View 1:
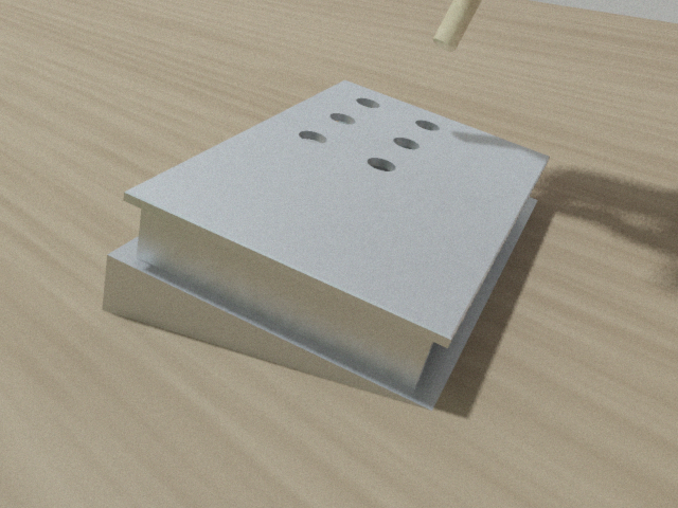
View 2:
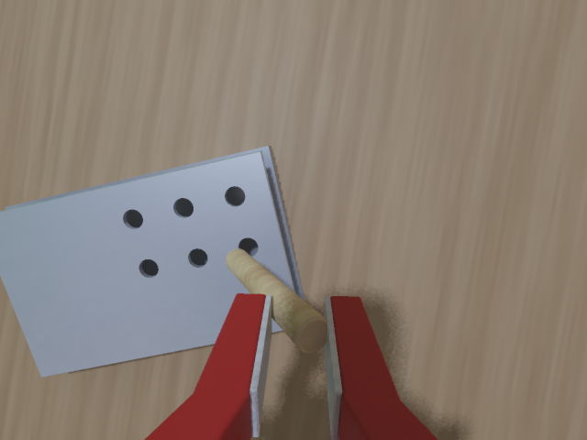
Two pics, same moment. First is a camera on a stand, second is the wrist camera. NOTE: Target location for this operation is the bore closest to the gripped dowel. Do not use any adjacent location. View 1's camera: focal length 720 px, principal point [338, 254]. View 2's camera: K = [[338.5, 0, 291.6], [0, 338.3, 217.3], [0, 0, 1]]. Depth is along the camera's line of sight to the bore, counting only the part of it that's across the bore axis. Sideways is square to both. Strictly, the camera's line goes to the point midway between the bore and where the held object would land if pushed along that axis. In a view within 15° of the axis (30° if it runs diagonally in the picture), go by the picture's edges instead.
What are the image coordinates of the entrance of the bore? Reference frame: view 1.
[427, 125]
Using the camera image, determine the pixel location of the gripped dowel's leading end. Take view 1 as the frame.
[442, 46]
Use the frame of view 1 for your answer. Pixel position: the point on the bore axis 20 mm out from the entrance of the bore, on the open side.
[445, 68]
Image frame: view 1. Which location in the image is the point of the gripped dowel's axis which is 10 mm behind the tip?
[458, 18]
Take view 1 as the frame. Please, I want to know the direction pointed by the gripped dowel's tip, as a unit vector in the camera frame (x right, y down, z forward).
[-0.47, 0.88, 0.11]
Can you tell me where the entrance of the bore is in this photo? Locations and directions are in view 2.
[248, 247]
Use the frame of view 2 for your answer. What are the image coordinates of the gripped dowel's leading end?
[236, 259]
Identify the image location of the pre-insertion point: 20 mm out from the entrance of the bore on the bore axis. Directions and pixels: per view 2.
[239, 262]
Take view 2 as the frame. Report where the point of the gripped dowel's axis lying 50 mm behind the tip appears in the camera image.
[302, 324]
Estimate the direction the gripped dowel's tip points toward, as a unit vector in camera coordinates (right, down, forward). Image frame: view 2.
[-0.43, -0.17, 0.89]
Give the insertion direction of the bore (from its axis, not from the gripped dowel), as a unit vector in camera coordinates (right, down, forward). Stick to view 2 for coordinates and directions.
[0.03, -0.19, 0.98]
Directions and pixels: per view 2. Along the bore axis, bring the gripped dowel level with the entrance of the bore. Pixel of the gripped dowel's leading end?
[248, 240]
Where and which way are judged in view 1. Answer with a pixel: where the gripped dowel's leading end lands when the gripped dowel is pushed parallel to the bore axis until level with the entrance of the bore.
[419, 121]
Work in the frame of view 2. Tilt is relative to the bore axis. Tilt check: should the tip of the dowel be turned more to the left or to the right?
right
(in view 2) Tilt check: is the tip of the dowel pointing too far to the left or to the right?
left
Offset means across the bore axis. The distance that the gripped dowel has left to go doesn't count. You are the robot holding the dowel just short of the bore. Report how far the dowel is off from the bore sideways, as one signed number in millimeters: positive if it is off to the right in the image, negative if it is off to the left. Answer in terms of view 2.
-1.5 mm
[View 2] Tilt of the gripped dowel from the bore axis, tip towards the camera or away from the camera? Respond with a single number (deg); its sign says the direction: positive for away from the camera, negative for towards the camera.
15
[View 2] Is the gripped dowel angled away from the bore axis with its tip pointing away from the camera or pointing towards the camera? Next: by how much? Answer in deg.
Away, 15°
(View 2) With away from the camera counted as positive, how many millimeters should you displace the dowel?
2.8 mm
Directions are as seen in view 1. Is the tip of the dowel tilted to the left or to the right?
The tip is tilted to the left.
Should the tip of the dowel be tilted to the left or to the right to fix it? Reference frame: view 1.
The tip should be tilted to the right.
